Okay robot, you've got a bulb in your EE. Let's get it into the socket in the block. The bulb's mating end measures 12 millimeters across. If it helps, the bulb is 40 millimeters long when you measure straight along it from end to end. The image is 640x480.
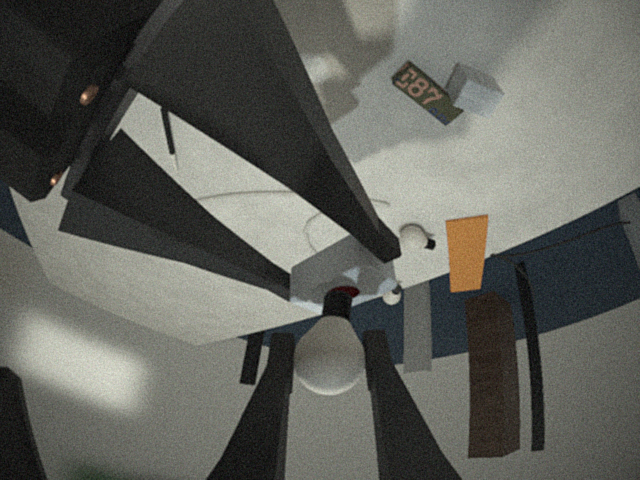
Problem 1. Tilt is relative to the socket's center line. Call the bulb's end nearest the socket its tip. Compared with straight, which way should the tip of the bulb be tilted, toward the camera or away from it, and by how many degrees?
Toward the camera, 5°
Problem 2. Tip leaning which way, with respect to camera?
Away from the camera.
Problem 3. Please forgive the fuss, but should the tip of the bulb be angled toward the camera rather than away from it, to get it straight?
Yes
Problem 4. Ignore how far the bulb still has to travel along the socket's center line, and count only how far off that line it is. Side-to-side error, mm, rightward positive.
-2.3 mm
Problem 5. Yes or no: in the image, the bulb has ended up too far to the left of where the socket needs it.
Yes
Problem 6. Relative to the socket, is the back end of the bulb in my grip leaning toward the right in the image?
No
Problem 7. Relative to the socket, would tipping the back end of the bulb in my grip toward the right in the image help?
Yes
